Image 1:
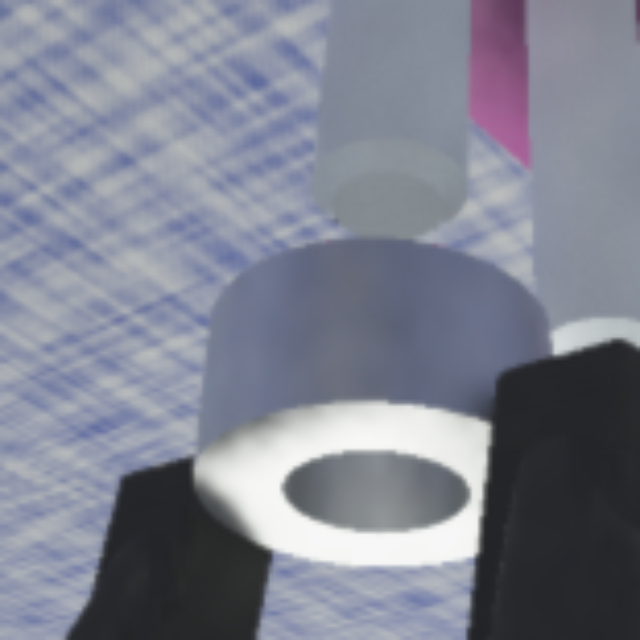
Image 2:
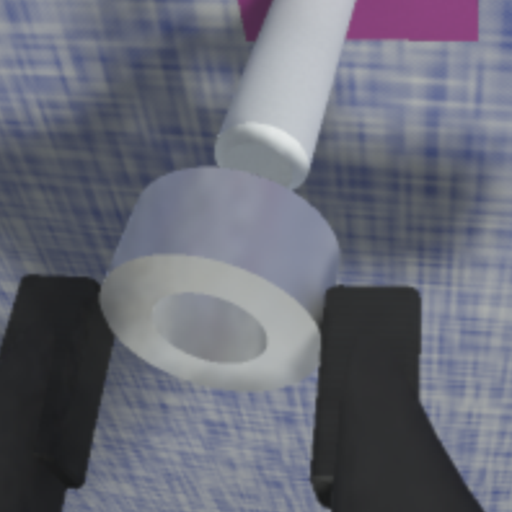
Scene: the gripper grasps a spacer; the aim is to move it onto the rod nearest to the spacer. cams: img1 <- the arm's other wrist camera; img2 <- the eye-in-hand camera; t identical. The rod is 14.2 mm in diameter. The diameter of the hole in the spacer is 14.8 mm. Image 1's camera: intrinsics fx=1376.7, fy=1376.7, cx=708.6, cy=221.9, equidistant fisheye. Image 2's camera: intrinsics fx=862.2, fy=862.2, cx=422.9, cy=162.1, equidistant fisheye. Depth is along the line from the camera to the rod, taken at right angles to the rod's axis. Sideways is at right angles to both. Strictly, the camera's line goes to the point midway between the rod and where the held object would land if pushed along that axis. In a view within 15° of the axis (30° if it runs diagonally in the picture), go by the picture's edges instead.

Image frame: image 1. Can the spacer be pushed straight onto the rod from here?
Yes. It's lined up and straight, so guide it straight on.
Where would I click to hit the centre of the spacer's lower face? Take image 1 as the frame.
[380, 337]
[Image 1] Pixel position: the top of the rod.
[388, 207]
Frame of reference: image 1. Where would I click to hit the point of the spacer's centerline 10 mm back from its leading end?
[377, 445]
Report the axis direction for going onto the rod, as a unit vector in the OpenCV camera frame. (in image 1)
[-0.10, -0.79, 0.60]
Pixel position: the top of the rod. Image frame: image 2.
[258, 169]
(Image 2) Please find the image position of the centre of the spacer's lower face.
[235, 242]
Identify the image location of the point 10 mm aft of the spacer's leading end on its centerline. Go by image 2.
[217, 302]
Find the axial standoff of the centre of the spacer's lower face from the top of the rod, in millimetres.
14 mm
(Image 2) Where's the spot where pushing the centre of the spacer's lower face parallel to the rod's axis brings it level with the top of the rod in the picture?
[258, 170]
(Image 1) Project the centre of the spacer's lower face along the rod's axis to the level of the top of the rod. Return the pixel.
[386, 206]
